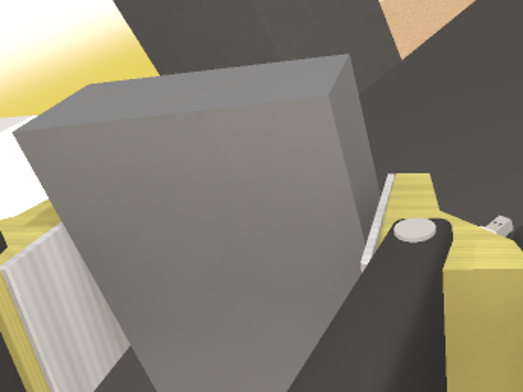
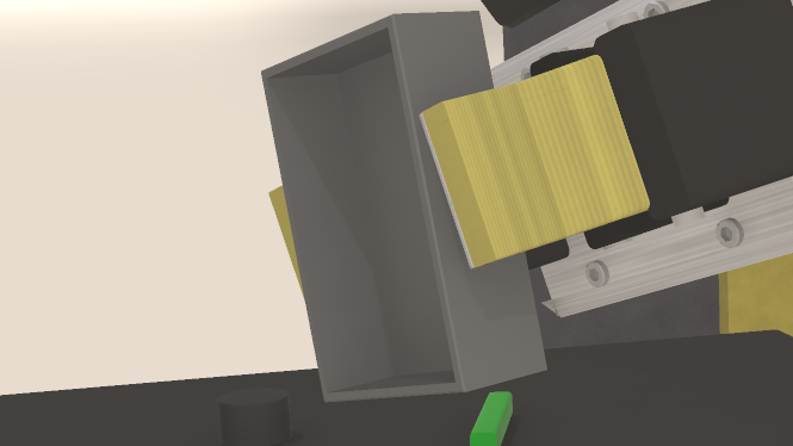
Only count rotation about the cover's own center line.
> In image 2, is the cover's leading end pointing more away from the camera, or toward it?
toward
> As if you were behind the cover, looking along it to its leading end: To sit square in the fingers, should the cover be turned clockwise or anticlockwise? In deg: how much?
5.6° clockwise
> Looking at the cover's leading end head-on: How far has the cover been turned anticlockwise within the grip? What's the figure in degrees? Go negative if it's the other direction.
-5.6
